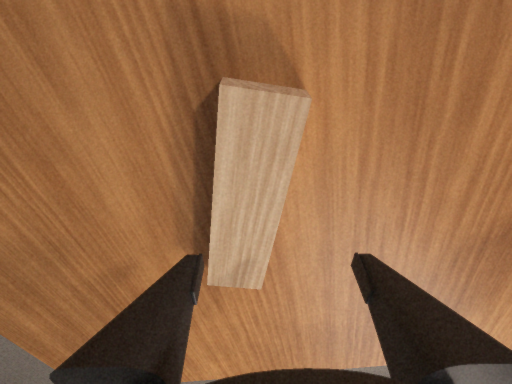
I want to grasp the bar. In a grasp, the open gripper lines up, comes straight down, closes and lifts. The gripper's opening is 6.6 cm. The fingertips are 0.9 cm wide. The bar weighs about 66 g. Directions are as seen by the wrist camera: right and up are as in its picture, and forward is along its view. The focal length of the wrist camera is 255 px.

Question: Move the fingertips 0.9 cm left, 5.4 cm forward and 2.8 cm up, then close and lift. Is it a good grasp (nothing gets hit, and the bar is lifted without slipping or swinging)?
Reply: Yes

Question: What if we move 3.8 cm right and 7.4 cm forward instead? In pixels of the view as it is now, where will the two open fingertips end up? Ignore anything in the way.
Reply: (275, 232) and (365, 232)

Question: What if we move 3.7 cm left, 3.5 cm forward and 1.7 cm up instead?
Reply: (152, 213) and (265, 213)

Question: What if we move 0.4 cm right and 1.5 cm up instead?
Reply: (211, 225) and (360, 224)

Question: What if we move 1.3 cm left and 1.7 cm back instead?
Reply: (160, 271) and (336, 270)
